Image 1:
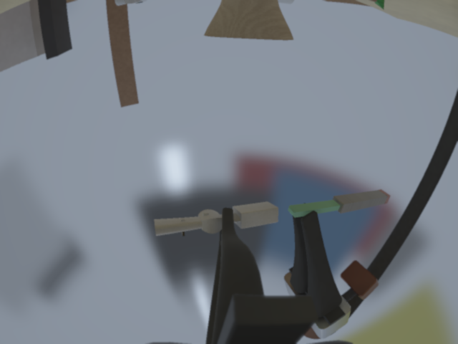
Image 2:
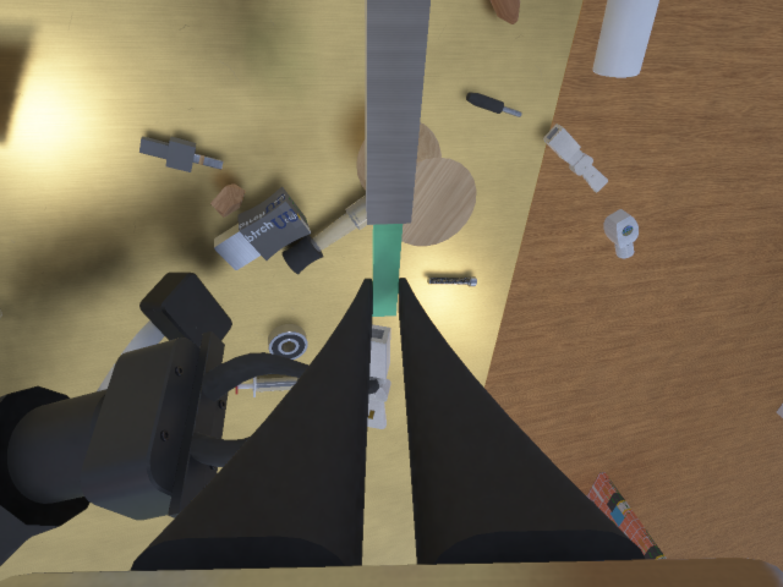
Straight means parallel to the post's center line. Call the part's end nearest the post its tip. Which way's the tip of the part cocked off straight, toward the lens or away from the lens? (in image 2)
Away
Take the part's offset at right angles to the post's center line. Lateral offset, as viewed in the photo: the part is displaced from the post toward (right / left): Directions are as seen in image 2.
Left
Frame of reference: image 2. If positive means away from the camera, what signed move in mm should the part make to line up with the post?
-4.8 mm
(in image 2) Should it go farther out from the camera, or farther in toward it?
Farther in toward the camera, 4.8 mm.
